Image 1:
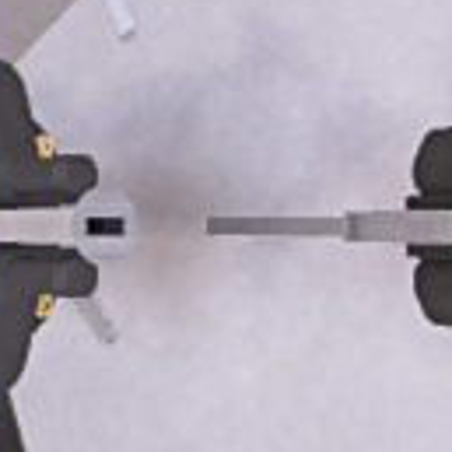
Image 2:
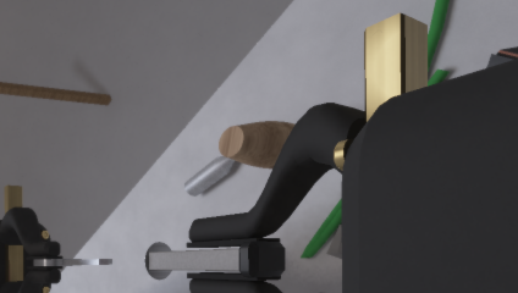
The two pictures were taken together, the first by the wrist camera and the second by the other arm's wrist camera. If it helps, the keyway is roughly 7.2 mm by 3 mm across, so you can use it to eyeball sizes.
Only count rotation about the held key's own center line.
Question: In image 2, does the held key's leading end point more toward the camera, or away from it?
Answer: toward

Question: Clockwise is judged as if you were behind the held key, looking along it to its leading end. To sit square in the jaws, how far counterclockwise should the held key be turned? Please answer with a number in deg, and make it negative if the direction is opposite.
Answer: 0

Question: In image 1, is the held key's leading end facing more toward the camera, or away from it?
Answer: away
